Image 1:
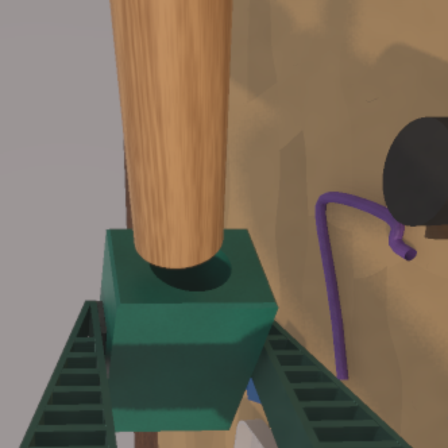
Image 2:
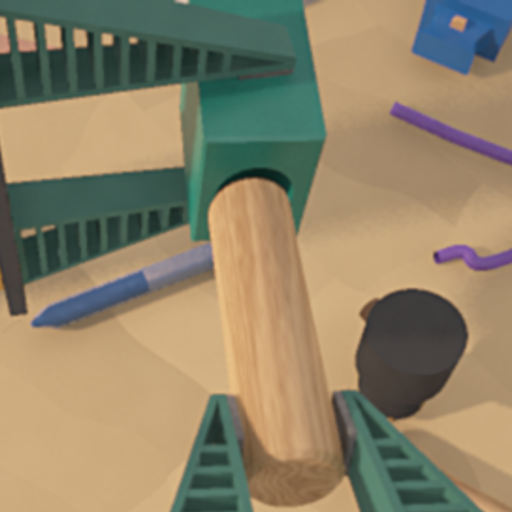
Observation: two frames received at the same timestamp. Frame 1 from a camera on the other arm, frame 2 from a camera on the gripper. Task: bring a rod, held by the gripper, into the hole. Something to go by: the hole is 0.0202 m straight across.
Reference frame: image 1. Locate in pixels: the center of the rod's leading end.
(178, 243)
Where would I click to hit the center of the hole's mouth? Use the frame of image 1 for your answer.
(189, 263)
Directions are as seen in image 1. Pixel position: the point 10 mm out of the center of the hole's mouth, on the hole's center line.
(197, 230)
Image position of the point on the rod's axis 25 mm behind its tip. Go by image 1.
(175, 146)
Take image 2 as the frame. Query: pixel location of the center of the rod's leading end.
(248, 210)
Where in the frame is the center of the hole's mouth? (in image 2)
(253, 196)
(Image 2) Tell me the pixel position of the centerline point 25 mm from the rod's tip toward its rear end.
(260, 279)
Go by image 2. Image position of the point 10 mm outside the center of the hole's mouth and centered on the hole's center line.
(257, 227)
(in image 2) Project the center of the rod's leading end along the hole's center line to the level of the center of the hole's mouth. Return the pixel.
(245, 183)
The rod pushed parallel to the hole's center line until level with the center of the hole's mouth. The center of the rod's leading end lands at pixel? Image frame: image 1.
(172, 271)
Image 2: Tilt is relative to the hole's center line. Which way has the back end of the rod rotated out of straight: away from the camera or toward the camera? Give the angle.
Toward the camera, 11°
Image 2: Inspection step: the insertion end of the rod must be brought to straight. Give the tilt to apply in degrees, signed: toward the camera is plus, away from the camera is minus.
11°
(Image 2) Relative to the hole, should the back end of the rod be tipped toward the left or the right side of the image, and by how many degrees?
Toward the left side, 2 degrees
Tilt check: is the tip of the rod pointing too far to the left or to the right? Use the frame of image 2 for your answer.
left
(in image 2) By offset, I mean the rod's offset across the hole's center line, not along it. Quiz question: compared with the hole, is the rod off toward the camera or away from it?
Toward it
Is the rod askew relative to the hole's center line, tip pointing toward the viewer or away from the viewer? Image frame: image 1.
away
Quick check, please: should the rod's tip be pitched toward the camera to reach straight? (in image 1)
Yes
